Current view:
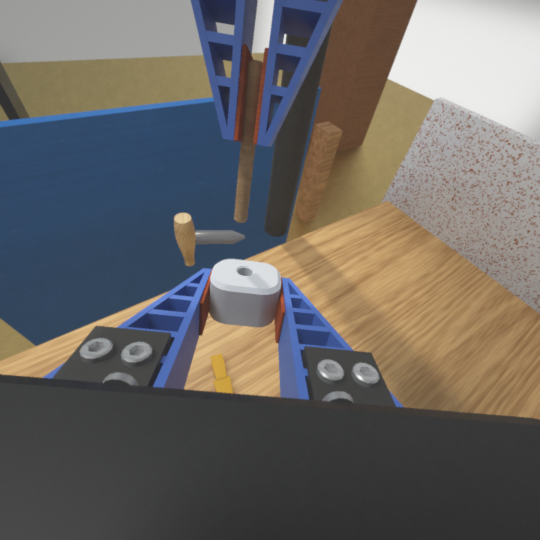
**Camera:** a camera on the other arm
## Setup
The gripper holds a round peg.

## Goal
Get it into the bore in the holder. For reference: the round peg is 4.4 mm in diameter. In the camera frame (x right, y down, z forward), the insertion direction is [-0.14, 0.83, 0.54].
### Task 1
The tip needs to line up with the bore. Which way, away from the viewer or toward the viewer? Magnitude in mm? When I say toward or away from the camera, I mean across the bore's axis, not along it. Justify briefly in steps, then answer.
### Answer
Tip at (240, 221), bore at (245, 270)
Gap along the axis ≈ 15.0 mm
Pushed straight in, it lands at (236, 258)
Its miss has a component of 11.2 px away from the viewer
Scale that way ≈ 1.49 px/mm
Offset = 11.2 / 1.49 = 7.5 mm
Answer: Toward, 7.5 mm

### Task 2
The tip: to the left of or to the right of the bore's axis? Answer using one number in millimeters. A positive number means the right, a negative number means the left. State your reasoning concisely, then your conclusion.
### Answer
Tip at (240, 221), bore at (245, 270)
Gap along the axis ≈ 15.0 mm
Pushed straight in, it lands at (236, 258)
Its miss has a component of 9.6 px to the left
Scale that way ≈ 2.8 px/mm
Offset = 9.6 / 2.8 = 3.4 mm
Answer: -3.4

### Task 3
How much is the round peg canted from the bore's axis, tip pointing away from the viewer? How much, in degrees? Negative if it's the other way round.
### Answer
-3

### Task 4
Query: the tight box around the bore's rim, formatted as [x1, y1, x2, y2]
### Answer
[237, 266, 253, 275]

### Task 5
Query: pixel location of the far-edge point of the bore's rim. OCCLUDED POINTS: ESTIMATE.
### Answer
(245, 266)

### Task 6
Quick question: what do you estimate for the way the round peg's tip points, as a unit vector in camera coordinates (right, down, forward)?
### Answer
[-0.15, 0.86, 0.50]

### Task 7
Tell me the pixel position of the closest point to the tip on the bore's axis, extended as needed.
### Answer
(249, 231)

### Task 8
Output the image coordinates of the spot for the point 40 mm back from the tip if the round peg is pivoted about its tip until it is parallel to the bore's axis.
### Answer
(253, 80)
